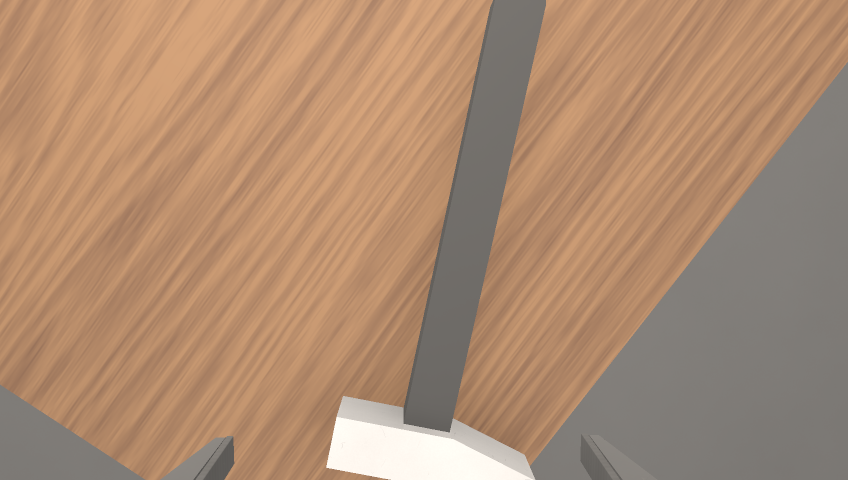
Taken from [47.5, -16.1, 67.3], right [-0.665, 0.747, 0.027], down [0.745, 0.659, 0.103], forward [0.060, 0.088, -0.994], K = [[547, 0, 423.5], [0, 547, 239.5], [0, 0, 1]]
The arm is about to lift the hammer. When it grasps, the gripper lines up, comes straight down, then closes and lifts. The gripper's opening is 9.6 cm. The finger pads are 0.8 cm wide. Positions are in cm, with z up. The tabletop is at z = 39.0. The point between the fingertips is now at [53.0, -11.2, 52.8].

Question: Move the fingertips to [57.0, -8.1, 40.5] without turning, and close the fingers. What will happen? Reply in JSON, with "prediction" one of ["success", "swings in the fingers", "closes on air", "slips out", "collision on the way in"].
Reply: {"prediction": "success"}

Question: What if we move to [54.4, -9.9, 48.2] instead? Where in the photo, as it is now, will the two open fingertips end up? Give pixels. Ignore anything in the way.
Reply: [276, 440] and [539, 438]

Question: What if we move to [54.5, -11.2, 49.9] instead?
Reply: [231, 441] and [521, 439]

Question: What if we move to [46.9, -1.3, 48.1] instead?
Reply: [588, 438] and [842, 436]

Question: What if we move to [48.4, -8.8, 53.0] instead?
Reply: [412, 387] and [761, 386]
